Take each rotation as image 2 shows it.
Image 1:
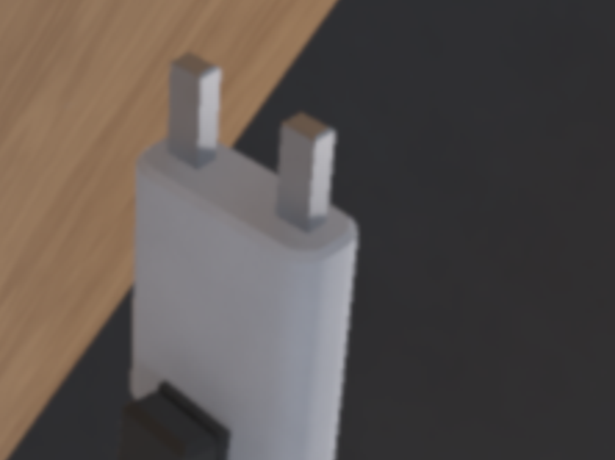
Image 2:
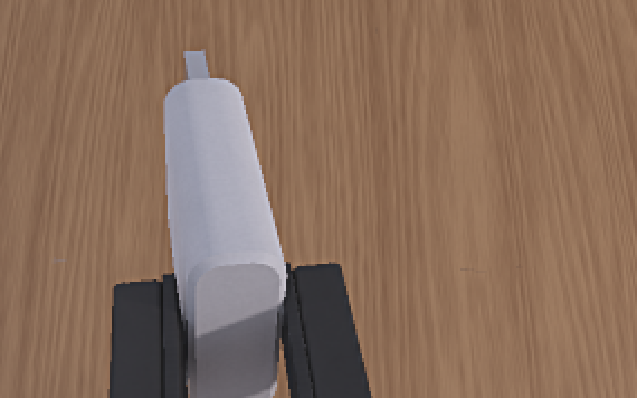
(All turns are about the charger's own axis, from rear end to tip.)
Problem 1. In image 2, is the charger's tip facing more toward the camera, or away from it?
away

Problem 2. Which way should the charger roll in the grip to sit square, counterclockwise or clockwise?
counterclockwise
